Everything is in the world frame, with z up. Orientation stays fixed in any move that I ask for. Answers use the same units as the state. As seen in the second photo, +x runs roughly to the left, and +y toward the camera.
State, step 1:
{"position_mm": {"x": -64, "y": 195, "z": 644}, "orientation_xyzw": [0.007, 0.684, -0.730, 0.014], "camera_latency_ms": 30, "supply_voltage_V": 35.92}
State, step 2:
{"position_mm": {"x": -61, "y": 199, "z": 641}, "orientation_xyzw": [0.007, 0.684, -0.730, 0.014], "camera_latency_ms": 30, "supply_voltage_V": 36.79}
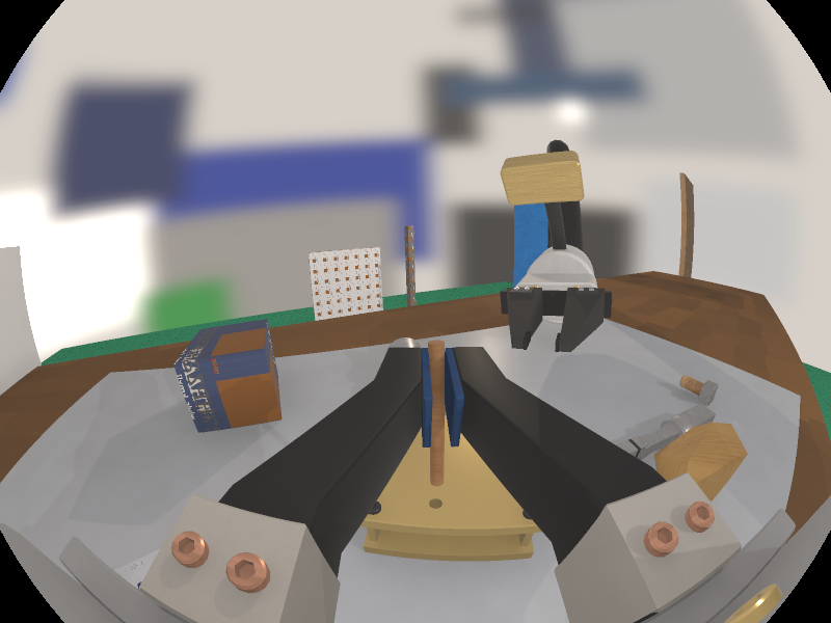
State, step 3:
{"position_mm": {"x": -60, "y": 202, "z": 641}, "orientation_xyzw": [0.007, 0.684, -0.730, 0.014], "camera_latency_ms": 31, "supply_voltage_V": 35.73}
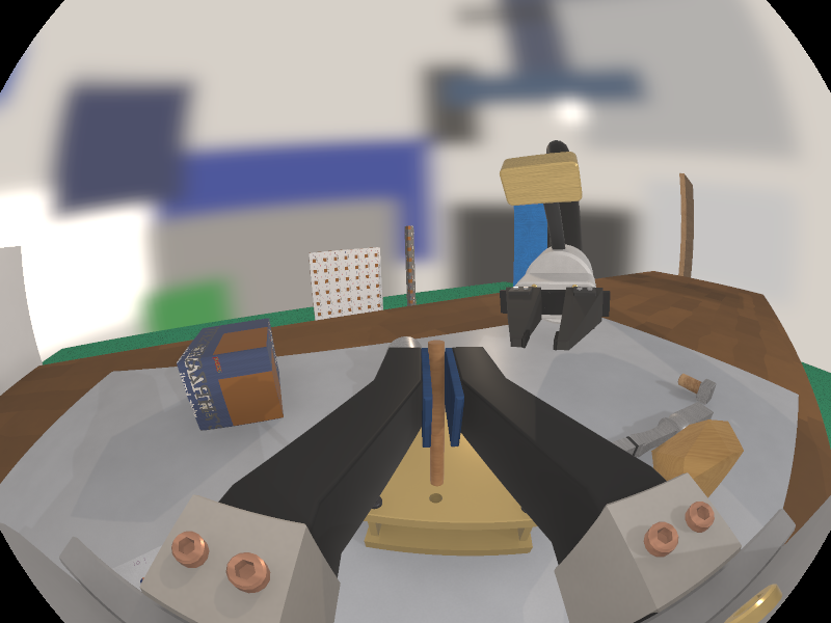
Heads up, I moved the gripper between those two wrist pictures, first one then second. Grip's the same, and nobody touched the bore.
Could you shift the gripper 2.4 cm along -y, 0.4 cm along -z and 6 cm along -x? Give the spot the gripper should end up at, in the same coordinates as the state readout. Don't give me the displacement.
{"x": -120, "y": 178, "z": 637}
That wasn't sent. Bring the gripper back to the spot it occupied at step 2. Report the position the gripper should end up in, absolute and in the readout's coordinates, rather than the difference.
{"x": -61, "y": 199, "z": 641}
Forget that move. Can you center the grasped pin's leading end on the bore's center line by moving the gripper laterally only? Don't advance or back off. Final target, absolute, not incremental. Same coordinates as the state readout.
{"x": -60, "y": 199, "z": 641}
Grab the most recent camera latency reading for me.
31 ms
